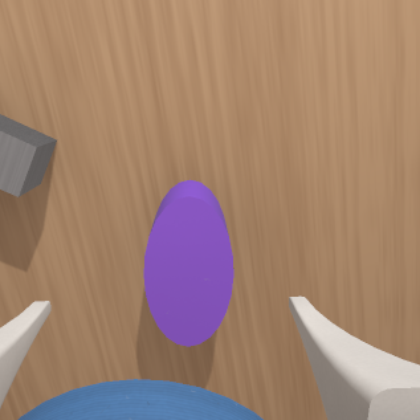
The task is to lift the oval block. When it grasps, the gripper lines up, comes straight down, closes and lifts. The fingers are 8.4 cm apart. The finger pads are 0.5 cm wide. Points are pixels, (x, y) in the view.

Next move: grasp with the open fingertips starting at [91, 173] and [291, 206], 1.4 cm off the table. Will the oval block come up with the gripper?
No
